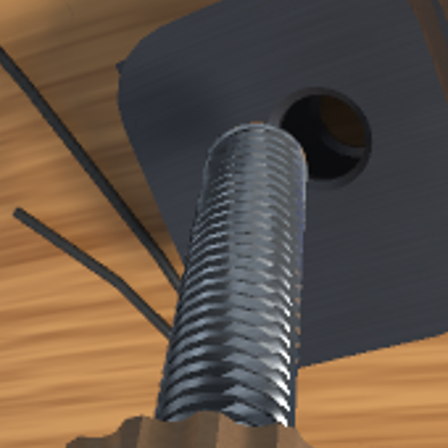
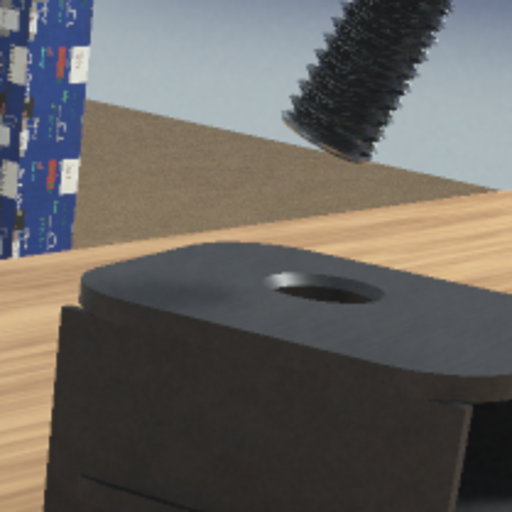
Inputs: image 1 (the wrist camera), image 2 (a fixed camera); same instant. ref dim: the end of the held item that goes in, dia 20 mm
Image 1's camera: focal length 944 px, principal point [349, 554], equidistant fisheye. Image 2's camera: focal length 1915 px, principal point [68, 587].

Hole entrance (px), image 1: [318, 139]
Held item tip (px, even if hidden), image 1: [257, 164]
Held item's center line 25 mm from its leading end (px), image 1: [247, 234]
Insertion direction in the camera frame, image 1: [0.23, -0.59, 0.77]
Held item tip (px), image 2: [324, 140]
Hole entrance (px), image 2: [324, 287]
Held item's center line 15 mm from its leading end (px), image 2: [364, 68]
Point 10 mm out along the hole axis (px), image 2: [331, 237]
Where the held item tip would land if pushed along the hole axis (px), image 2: [304, 288]
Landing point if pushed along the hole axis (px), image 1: [298, 135]
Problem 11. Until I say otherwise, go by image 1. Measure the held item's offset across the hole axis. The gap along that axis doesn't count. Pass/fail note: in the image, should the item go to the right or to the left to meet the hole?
To the right
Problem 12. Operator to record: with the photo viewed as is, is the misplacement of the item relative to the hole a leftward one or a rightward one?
Leftward
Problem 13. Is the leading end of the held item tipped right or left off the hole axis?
Left
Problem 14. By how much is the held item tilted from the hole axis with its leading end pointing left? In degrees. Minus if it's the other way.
13
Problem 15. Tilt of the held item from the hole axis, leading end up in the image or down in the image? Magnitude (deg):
16° up
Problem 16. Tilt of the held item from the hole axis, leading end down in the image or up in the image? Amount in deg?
16° up
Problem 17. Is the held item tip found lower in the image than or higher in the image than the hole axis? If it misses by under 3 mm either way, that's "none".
none
